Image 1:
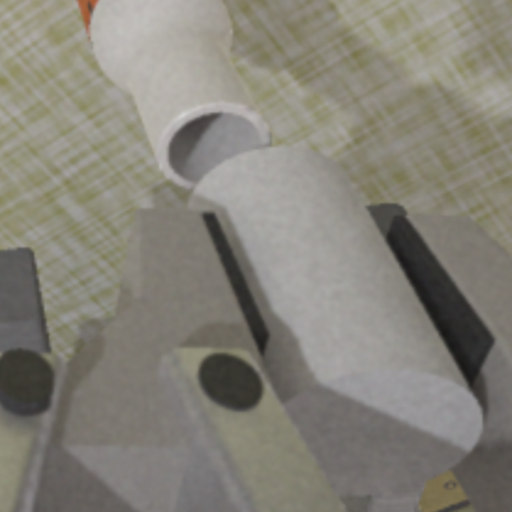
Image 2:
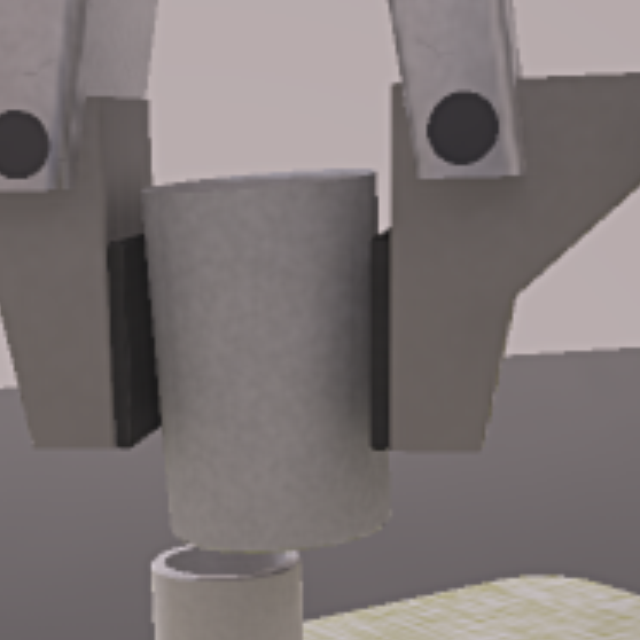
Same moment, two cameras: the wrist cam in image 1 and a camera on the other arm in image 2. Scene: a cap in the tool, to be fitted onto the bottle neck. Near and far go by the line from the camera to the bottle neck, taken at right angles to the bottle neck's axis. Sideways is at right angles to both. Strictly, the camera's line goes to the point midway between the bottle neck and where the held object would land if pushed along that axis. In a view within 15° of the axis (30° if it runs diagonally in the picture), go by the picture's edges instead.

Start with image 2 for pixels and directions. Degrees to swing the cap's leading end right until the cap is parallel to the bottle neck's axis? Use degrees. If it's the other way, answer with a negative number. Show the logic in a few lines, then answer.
Leading end at x=281, y=523
20 mm back along its center line: x=263, y=260
If it were straight, that would be at x=272, y=259
The difference has a component of 9.5 px left
At about 13.57 px/mm, that's 9.5 / 13.57 = 0.7 mm
Its back end leans asin(0.7 / 20) = 2° that way, so its leading end points right
Answer: -2
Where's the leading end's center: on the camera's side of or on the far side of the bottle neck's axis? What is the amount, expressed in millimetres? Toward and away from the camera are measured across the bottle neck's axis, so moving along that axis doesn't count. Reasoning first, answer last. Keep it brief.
Image 2: leading end at x=281, y=523, bottle neck at x=225, y=558
Image 1: leading end at x=267, y=205, bottle neck at x=213, y=149
Let g be the gap along the axis, d the offset away from image 2's camera, and s the offset to the right in image 2
s ≈ 4.5 mm
In image 2 it looks 2.6 mm out along the axis: 0.97 g + 0.25 d = 2.6
In image 1 it looks 7.3 mm out along the axis: 0.68 g - 0.69 d + 0.23 s = 7.3
Solving: g = 4.0 mm, d = -5.1 mm
Answer: Camera's side, 5.1 mm
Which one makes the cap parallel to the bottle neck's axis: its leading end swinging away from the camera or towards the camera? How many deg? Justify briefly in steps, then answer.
If it were straight, the cap would be seen about 77° from end-on
It's seen about 75° from end-on
Its back end leans 77 - 75 = 2° towards the camera, so its leading end points away from the camera
Answer: Towards, 2 degrees
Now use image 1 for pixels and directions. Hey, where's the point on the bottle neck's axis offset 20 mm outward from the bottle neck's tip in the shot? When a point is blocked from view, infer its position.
x=282, y=296
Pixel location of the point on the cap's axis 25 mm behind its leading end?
x=365, y=428
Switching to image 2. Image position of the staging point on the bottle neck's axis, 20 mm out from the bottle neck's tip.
x=215, y=309
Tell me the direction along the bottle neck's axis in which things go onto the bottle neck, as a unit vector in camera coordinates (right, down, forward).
[0.05, 0.95, 0.30]
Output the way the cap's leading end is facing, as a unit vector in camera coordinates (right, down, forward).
[0.08, 0.94, 0.32]
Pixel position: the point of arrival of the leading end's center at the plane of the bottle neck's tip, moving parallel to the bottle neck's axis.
x=282, y=573
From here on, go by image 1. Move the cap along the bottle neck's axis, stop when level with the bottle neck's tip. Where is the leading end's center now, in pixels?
x=254, y=179
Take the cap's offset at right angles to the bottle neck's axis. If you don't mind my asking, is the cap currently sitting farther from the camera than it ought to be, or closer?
farther
